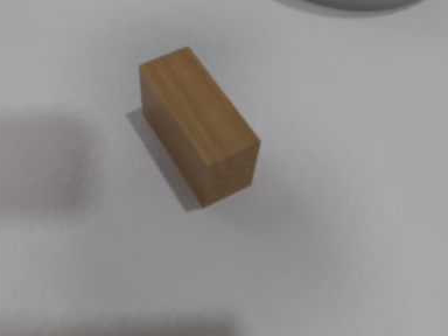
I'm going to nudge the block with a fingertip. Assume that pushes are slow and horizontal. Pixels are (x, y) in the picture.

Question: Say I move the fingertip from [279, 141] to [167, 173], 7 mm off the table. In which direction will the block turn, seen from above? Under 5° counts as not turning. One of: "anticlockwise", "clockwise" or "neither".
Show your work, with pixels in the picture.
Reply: In the picture, it goes mostly left.
The center of mass is at [195, 126]. Projected to the push's height, it's at [195, 137].
The push's line passes below the center of mass.
Pushing left, below the center of mass, turns it clockwise.
Answer: clockwise
